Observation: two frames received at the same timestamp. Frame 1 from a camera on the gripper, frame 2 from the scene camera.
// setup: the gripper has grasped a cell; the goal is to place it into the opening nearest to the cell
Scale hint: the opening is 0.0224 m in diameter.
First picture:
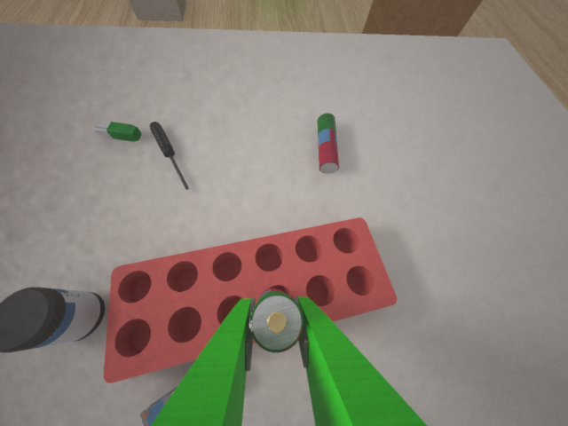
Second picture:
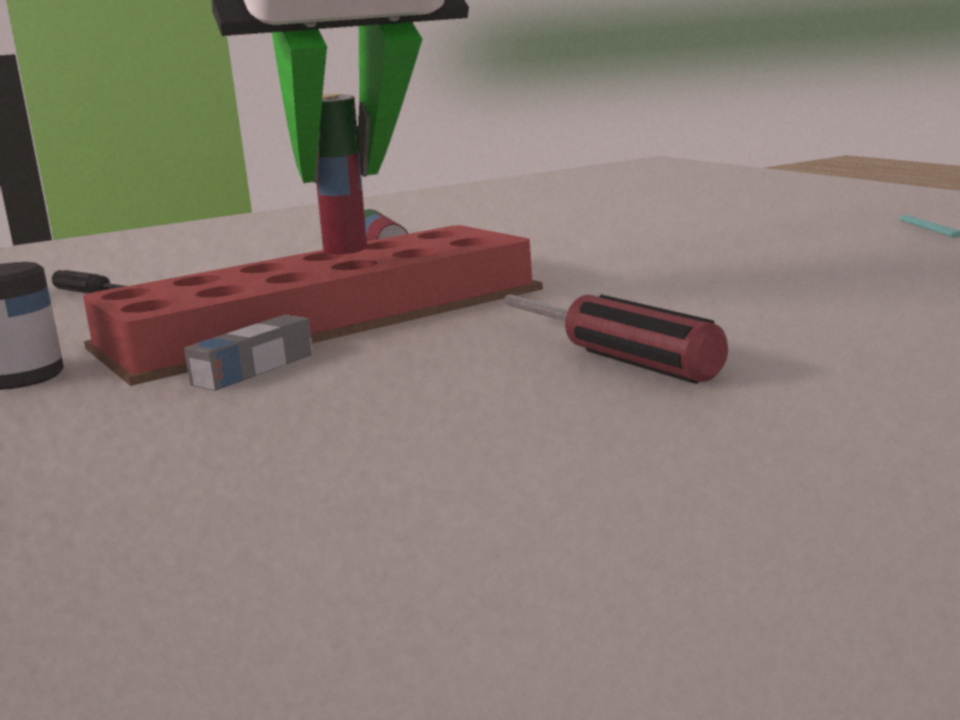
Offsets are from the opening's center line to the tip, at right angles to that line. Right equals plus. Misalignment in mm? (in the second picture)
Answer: -3.3 mm
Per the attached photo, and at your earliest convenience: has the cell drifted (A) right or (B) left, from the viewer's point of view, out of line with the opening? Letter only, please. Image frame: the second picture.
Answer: B
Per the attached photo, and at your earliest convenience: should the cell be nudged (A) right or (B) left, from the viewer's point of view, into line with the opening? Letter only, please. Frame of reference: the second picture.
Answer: A
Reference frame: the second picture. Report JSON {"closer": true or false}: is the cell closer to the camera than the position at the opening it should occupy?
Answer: {"closer": true}
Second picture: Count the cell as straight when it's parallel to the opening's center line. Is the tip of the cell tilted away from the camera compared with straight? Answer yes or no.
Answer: yes
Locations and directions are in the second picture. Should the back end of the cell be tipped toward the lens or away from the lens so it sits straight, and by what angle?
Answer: Away from the lens, 6°
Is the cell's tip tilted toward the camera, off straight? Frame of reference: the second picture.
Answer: No.
